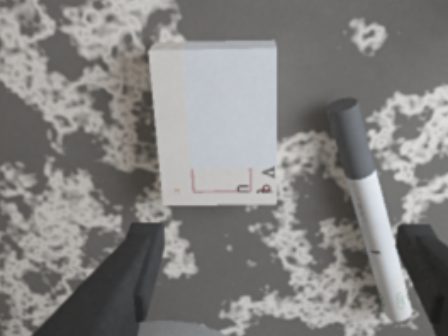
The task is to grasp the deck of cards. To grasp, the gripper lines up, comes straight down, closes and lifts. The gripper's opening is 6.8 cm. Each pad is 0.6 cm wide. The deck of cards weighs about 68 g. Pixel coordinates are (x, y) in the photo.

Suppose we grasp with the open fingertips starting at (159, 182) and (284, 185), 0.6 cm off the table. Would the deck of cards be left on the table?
No
